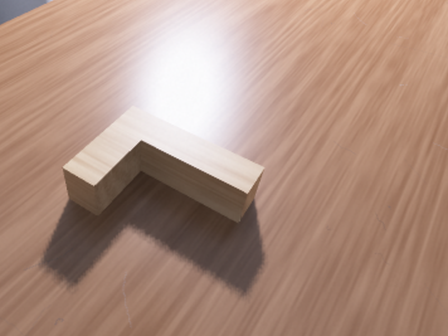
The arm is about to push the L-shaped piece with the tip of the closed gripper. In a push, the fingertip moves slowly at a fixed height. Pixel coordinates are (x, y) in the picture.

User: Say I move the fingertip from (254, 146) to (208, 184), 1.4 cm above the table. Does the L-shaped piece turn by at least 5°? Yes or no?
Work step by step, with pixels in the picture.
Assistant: In the picture, it goes mostly left.
The center of mass is at (158, 163).
The push's line passes below the center of mass.
Pushing left, below the center of mass, turns it clockwise.
Answer: Yes
